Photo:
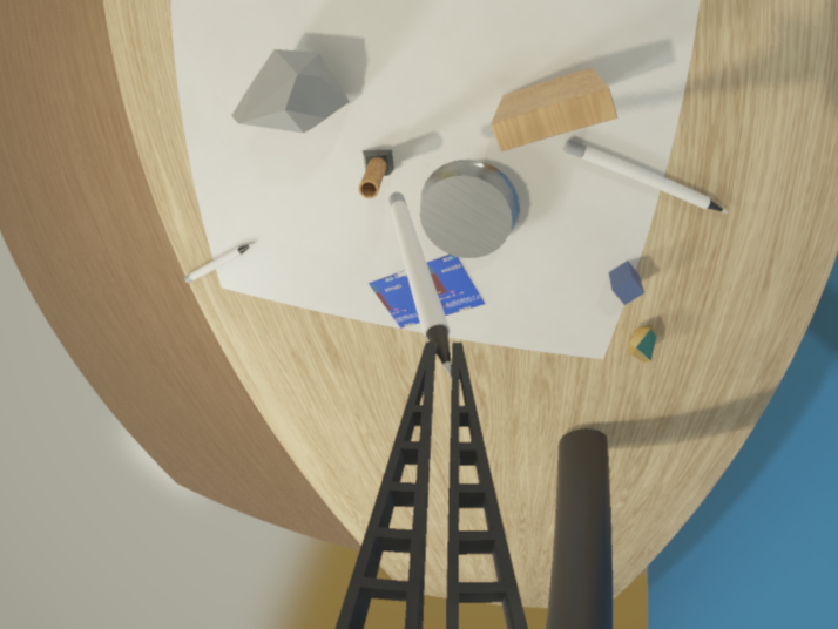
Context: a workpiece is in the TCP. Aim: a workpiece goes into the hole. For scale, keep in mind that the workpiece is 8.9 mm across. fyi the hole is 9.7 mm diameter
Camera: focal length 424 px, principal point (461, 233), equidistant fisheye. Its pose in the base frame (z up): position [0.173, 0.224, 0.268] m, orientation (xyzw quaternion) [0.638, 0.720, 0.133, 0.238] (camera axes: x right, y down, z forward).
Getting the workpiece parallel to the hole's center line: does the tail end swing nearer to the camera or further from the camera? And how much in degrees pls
further, 4°
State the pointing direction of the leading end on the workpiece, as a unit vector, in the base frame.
[0.04, -0.41, -0.91]
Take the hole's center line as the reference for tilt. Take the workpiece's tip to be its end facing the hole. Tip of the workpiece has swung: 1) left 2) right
1
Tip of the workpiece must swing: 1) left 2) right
2
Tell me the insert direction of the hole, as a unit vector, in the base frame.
[0.03, -0.22, -0.98]
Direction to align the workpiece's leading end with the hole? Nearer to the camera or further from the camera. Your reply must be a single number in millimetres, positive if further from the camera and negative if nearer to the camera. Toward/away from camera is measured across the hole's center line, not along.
9.0
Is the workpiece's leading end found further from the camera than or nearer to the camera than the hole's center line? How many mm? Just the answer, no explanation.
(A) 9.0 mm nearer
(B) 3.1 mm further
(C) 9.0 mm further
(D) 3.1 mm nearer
A
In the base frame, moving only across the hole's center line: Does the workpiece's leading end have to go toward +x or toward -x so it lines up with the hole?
+x
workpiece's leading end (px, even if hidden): (396, 198)
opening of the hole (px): (368, 189)
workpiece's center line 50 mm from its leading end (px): (409, 243)
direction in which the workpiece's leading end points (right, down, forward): [-0.25, -0.47, 0.84]
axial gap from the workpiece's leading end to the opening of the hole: 20.4 mm
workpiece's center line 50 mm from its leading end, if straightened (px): (386, 245)
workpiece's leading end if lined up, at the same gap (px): (363, 204)
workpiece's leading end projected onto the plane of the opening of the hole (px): (399, 184)
